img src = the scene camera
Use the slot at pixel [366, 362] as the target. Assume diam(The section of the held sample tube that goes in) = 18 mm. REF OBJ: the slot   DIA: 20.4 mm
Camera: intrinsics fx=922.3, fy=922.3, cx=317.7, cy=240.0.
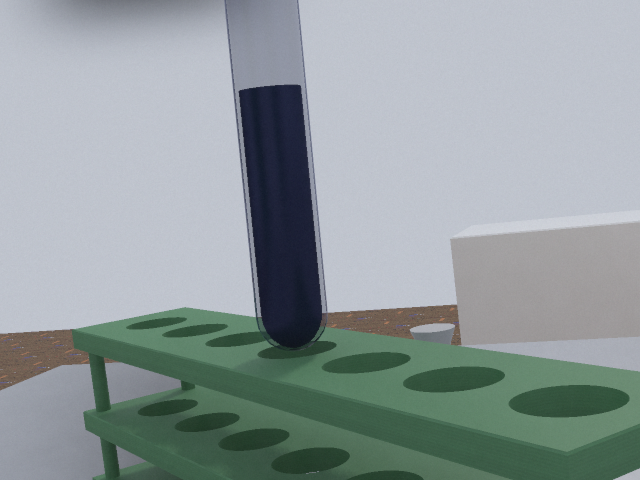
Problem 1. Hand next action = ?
Move the held sample tube 16.4 mm to the right and 21.4 mm nearer to the camera. Then push it straight in.
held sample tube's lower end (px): [295, 349]
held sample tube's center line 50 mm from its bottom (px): [275, 149]
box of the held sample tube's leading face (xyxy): [288, 348, 302, 351]

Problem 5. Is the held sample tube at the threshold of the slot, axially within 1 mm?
yes
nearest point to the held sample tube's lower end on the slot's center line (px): [365, 359]
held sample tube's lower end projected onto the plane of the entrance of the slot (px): [295, 352]
